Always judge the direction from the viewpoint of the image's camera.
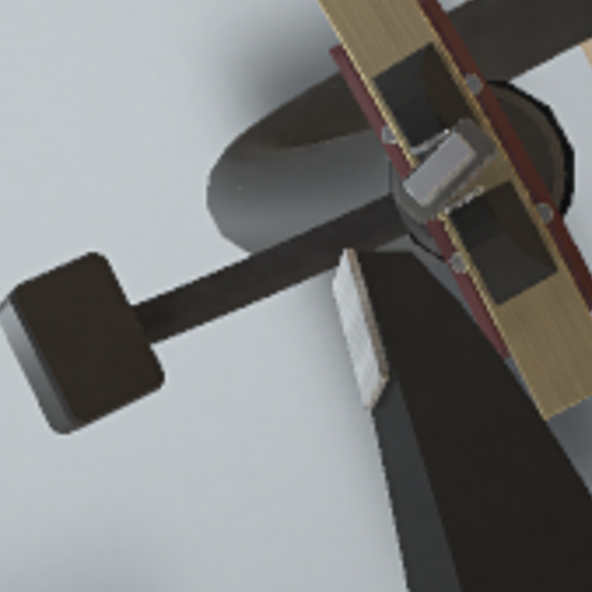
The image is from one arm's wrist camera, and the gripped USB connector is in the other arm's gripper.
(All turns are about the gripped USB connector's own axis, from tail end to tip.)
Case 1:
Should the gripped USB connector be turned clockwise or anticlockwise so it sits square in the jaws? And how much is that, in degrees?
15.0 degrees clockwise
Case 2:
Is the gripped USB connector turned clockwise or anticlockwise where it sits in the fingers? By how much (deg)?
15.0 degrees anticlockwise
